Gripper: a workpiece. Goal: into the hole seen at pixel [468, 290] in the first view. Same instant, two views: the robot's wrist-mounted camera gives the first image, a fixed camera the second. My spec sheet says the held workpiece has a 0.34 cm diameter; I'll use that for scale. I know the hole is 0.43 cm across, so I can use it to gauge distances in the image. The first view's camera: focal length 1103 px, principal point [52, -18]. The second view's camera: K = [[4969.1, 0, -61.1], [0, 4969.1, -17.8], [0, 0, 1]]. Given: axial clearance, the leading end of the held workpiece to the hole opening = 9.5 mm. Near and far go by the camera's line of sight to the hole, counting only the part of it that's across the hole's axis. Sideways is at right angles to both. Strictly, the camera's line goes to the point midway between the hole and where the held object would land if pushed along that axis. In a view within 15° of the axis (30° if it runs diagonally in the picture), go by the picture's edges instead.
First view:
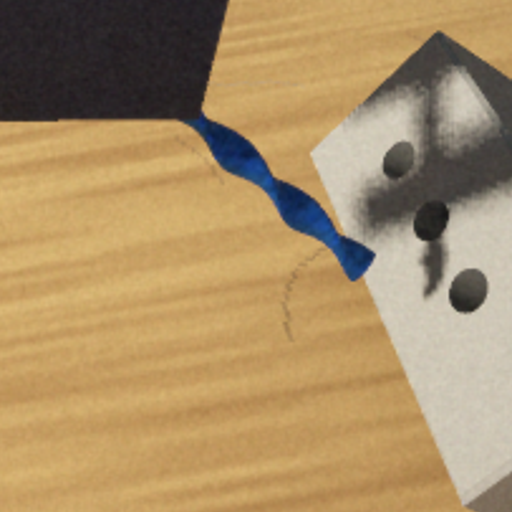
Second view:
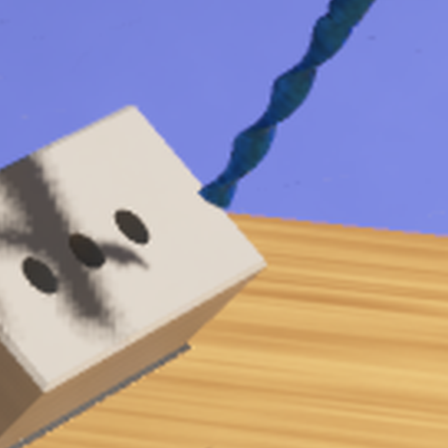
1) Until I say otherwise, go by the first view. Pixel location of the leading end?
[363, 267]

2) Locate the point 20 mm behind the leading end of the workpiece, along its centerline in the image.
[208, 131]

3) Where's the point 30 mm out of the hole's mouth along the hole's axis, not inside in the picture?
[226, 155]

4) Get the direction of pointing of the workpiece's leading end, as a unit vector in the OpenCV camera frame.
[0.73, 0.64, 0.23]

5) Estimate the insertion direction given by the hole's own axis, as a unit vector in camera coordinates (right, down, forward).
[0.80, 0.47, 0.38]

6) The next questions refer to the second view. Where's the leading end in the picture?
[213, 199]

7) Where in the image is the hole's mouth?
[131, 226]

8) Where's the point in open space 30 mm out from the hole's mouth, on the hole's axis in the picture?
[329, 31]

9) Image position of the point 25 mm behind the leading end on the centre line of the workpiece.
[331, 30]

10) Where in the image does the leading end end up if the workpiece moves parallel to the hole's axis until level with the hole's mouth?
[151, 260]

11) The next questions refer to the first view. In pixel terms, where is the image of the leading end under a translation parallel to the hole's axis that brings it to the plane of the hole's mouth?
[433, 305]

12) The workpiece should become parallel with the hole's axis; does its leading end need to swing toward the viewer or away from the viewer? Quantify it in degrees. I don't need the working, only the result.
Away, 8°

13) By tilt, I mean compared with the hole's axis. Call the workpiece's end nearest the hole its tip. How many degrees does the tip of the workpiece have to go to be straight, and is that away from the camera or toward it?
8°, away from the camera

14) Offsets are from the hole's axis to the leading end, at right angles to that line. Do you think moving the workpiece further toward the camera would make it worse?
No

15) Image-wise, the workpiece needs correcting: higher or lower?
Higher

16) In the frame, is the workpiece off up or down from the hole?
down

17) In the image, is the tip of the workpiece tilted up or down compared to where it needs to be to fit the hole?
down
